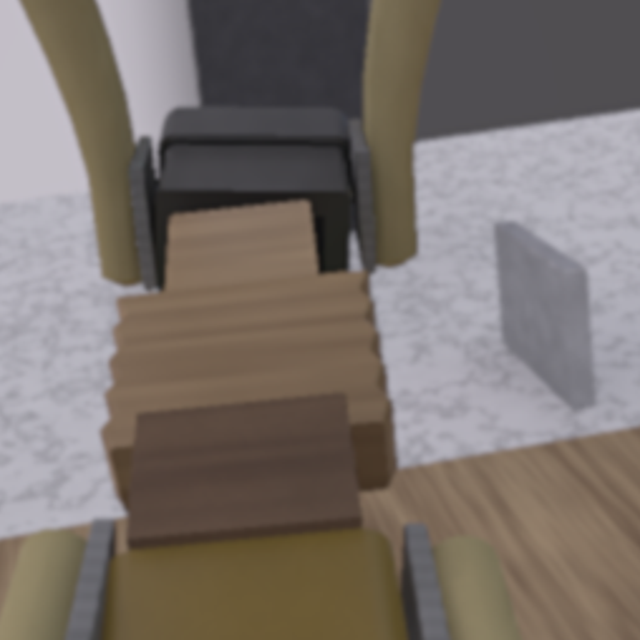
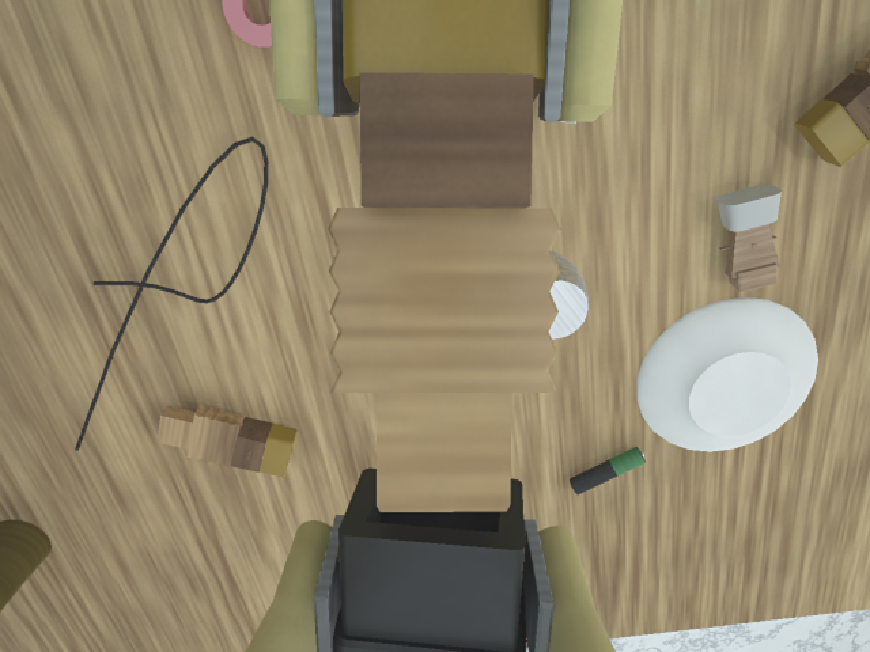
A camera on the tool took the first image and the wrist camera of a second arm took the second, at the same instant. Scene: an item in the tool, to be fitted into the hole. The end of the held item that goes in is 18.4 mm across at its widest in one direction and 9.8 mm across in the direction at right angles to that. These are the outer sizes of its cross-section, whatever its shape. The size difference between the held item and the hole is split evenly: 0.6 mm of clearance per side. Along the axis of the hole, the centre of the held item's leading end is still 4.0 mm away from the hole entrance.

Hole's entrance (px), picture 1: [253, 251]
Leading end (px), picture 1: [243, 236]
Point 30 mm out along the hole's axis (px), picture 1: [250, 362]
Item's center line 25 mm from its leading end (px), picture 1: [247, 362]
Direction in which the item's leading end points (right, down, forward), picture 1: [-0.01, -0.51, 0.86]
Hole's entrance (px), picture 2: [436, 505]
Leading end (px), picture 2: [442, 498]
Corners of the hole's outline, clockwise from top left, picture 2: [380, 480], [500, 489], [499, 532], [366, 521]
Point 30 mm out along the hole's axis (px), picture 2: [440, 320]
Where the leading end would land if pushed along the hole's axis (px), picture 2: [441, 521]
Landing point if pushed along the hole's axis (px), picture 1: [244, 224]
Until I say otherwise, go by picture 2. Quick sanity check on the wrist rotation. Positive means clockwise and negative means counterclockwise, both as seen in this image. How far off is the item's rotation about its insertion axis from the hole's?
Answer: -7°
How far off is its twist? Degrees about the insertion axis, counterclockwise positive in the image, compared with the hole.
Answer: +7
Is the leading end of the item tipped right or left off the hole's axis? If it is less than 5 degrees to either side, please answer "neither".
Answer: neither
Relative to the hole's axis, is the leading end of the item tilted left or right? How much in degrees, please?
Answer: 1 degree right
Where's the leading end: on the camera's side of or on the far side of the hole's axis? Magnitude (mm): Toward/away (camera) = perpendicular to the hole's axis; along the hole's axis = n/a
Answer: 4.1 mm to the camera's side
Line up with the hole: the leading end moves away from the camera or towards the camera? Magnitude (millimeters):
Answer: 4.1 mm away
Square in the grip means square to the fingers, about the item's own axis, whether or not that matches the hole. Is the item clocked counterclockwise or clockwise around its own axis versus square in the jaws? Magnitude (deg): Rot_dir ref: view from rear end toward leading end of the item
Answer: 7 degrees counterclockwise
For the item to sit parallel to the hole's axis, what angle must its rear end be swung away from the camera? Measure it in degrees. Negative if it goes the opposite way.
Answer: -11
